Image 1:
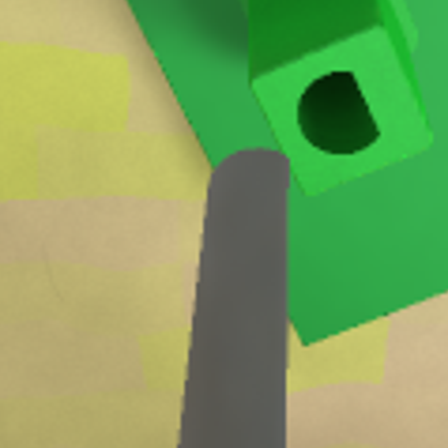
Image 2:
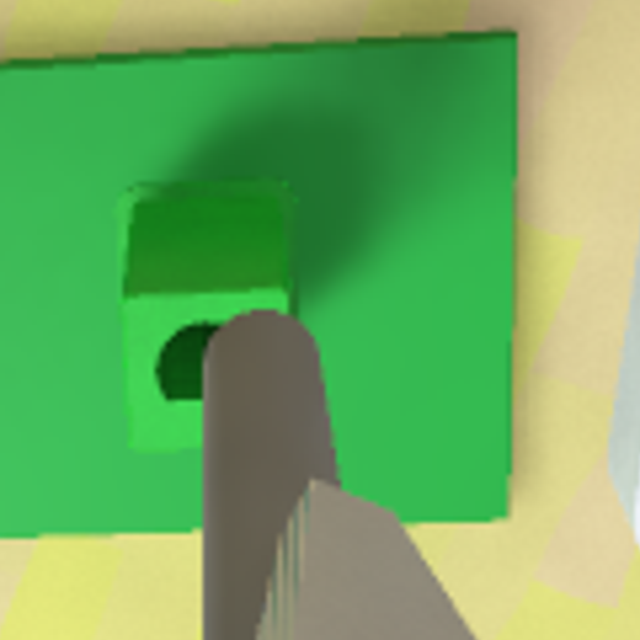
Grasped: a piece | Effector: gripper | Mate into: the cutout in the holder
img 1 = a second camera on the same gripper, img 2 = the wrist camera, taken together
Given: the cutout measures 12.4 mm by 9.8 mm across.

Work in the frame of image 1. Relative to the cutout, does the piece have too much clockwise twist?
Yes.
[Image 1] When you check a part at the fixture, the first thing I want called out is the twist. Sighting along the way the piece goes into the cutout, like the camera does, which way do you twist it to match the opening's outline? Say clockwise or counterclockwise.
counterclockwise
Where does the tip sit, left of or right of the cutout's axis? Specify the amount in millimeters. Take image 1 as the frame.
Left, 11.5 mm
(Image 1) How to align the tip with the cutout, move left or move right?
Right
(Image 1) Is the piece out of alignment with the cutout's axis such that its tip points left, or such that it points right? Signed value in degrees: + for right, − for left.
1.9
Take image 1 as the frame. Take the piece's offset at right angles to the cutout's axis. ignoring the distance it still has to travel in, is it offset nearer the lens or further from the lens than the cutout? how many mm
nearer the lens, 2.2 mm
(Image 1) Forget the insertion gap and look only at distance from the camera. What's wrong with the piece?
Too close to the camera.
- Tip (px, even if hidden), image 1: [258, 190]
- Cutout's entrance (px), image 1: [342, 113]
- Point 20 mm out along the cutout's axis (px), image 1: [351, 176]
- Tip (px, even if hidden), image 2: [261, 363]
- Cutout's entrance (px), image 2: [208, 371]
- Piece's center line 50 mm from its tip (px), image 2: [276, 545]
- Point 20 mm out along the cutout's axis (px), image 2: [208, 433]
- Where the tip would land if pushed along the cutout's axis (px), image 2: [256, 286]
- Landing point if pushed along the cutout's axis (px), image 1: [256, 105]
